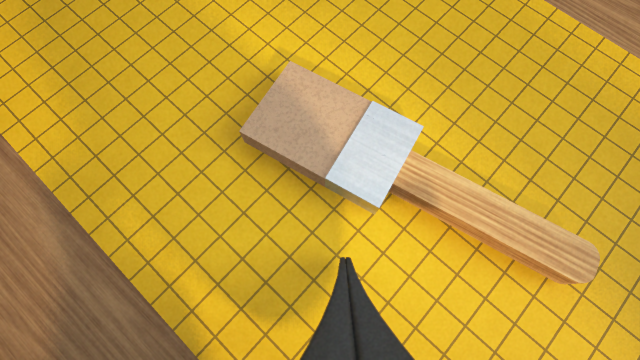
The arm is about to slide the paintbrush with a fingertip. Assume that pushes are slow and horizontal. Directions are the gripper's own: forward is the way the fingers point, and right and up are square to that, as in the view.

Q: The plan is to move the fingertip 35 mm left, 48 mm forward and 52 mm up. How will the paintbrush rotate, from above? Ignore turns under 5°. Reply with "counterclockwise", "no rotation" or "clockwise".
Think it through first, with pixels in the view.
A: The push goes from (345, 262) to (267, 110).
In the view, it goes mostly up.
The center of mass is at (388, 165).
The push's line passes left of the center of mass.
Pushing up, left of the center of mass, turns it clockwise.
Answer: clockwise

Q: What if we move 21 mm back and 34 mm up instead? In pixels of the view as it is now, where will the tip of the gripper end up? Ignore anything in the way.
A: (351, 215)
